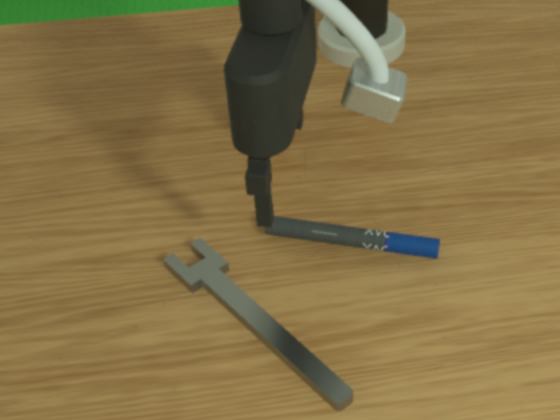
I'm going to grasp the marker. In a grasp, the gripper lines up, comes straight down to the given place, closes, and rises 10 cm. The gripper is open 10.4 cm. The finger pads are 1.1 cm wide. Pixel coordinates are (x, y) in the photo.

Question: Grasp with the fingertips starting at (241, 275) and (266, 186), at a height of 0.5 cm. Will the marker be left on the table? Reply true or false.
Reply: true
